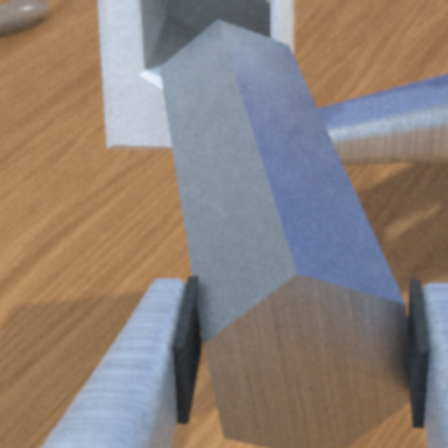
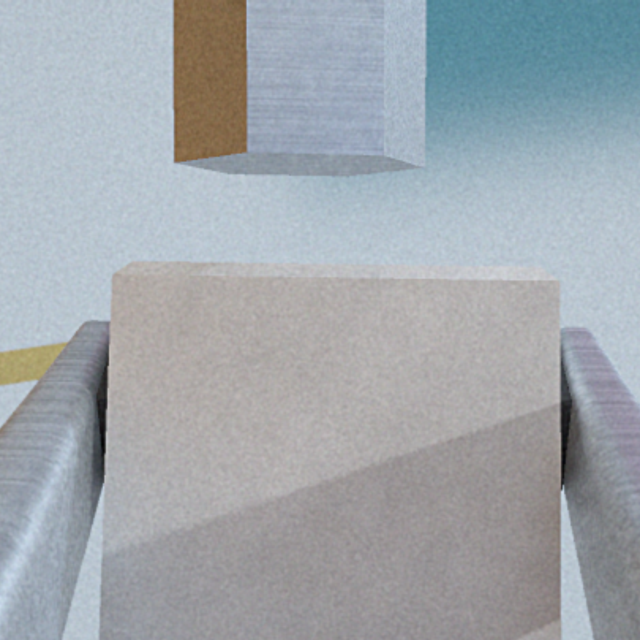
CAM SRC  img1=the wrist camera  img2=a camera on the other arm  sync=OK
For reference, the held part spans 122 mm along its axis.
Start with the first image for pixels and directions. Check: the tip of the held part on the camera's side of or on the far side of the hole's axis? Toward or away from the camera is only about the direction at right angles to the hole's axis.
Far side

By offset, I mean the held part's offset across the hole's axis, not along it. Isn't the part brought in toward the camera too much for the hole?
No

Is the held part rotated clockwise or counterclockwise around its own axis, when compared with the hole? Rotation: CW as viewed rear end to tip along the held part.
Counterclockwise

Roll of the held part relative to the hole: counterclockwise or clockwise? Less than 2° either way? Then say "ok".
Counterclockwise

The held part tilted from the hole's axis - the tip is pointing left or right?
Left

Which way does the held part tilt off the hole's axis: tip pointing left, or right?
Left

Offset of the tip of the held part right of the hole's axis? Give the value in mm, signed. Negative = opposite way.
8.9

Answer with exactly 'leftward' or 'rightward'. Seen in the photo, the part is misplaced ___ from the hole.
rightward
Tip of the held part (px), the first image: (230, 91)
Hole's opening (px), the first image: (206, 39)
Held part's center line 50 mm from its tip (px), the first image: (255, 177)
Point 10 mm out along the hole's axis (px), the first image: (202, 52)
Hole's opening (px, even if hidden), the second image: (352, 289)
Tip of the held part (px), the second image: (301, 165)
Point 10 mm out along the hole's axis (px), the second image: (353, 222)
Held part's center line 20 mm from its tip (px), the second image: (301, 22)
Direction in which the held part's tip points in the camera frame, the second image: [0.00, 1.00, 0.06]
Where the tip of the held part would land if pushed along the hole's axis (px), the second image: (299, 279)
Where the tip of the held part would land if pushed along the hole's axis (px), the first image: (235, 69)
